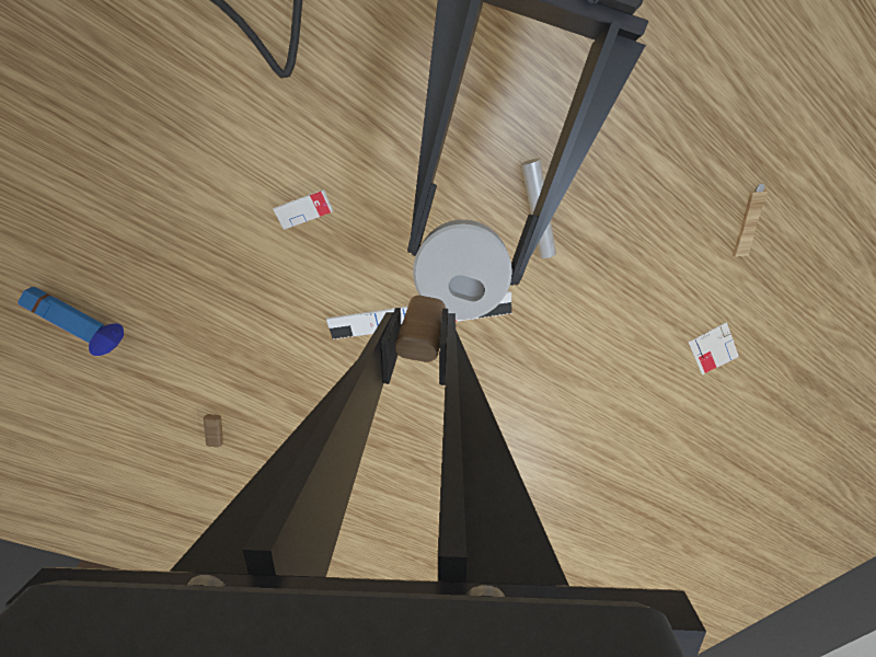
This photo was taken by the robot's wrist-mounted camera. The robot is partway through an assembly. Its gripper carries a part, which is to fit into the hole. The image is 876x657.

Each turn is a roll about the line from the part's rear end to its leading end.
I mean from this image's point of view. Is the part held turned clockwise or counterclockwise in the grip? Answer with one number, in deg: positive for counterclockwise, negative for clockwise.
-9

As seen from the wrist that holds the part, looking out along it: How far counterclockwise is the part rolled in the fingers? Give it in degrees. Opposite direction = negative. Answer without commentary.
-9

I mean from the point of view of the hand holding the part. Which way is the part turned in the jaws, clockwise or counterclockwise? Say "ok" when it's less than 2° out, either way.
Clockwise

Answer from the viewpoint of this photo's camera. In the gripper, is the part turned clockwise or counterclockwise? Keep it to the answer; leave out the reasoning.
Clockwise
